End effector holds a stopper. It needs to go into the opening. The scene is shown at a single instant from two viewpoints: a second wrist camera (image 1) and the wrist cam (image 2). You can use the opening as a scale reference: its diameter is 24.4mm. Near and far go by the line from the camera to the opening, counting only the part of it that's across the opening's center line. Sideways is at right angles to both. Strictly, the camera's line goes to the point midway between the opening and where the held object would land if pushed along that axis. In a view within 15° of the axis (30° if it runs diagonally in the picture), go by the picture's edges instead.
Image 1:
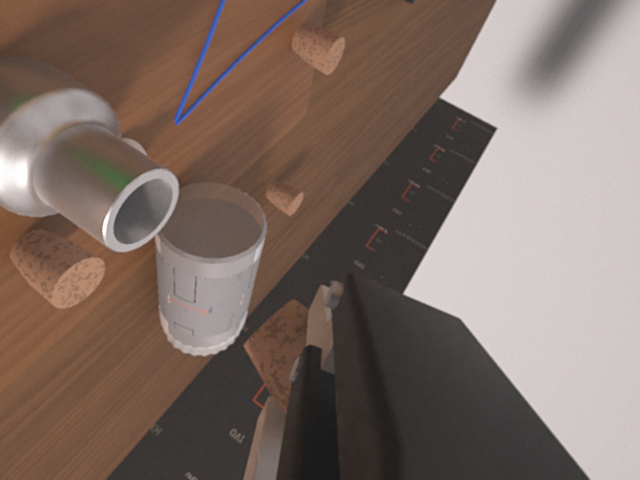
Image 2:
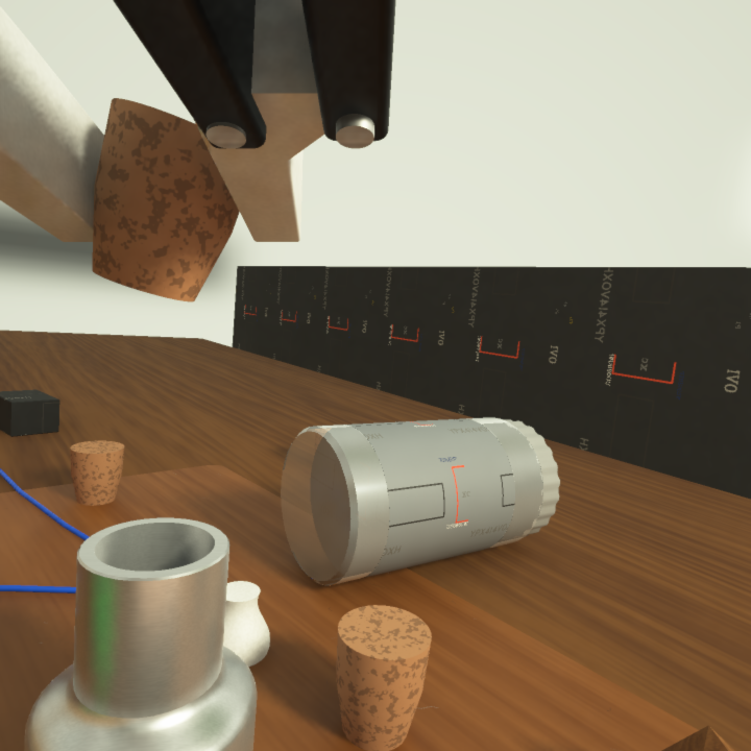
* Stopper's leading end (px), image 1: [269, 322]
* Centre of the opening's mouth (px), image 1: [144, 211]
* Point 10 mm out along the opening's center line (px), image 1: [168, 228]
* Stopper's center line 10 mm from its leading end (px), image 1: [295, 350]
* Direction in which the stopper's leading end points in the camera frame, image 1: [-0.68, -0.71, 0.14]
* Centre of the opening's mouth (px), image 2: [156, 544]
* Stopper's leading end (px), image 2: [145, 285]
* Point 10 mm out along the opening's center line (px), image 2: [159, 500]
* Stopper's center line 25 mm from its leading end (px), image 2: [183, 150]
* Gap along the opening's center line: 56 mm
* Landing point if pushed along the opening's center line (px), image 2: [132, 572]
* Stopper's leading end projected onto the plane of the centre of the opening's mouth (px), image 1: [114, 214]

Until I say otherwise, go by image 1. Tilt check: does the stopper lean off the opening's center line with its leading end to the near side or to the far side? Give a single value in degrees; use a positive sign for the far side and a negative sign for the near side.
-4

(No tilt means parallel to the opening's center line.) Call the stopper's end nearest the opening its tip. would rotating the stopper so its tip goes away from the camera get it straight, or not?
yes

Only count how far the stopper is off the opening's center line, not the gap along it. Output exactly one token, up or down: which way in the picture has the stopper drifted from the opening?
down

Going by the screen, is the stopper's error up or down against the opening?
The error is down on the screen.

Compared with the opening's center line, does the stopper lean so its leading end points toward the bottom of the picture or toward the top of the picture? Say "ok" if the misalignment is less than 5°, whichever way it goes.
Up

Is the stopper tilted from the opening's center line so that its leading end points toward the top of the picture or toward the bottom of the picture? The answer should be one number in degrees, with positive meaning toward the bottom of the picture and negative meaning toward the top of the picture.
-13

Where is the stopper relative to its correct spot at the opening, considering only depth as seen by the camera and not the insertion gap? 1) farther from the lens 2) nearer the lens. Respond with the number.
2

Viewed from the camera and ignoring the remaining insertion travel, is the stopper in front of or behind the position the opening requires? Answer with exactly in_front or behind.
in_front

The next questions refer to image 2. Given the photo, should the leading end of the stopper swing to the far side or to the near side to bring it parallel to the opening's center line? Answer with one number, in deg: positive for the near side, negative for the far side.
7

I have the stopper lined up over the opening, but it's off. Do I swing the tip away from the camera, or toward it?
Toward the camera.
